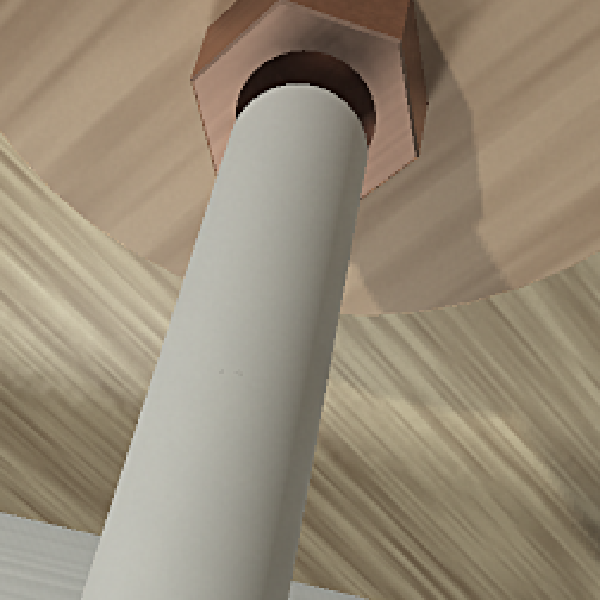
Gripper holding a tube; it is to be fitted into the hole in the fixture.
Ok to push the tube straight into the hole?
No. Swing the tube's tail end 7° farther from the camera, pivoting on its leading end. Then guide it straight in.
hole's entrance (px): [305, 119]
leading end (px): [297, 155]
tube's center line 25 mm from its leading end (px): [273, 249]
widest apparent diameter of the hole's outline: 141 px
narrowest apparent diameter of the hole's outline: 132 px
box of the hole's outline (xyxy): [235, 50, 376, 183]
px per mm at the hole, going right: 7.7
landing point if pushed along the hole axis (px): [305, 119]
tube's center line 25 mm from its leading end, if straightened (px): [268, 273]
